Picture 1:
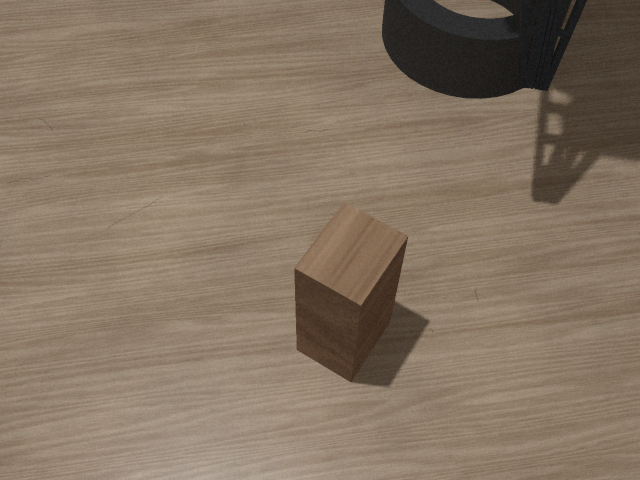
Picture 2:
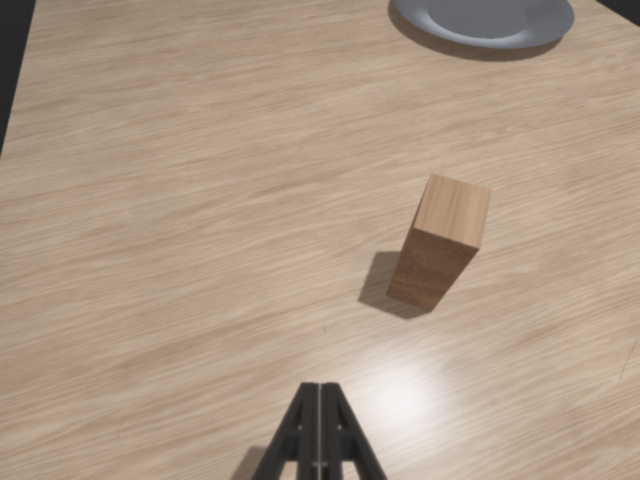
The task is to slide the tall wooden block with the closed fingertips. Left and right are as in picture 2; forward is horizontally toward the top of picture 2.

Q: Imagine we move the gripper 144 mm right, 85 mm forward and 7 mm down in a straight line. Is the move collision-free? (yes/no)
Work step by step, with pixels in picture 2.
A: Path of the gripper's tip: (319, 390) to (627, 197)
Height above the table: 100 mm to 93 mm
Nothing is in the way.
Answer: yes
